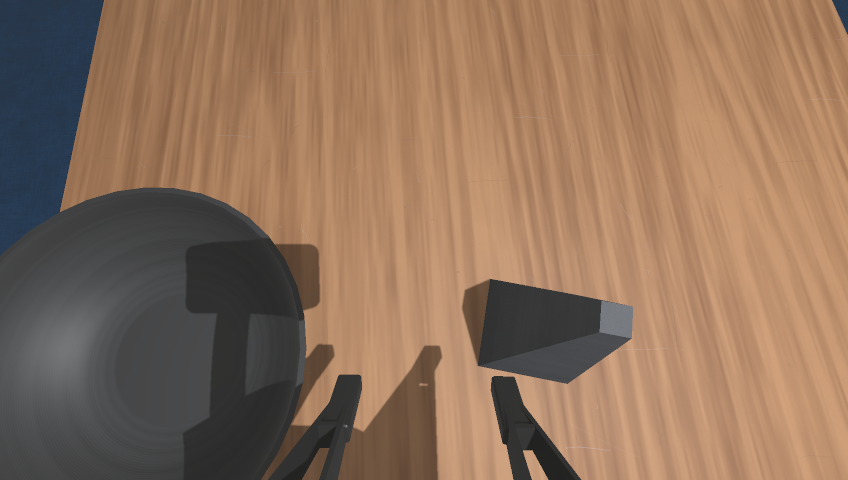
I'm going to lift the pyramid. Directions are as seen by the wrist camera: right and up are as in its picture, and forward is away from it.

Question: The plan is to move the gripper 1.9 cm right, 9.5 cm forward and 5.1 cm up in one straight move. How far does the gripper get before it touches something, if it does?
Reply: About 4.9 cm
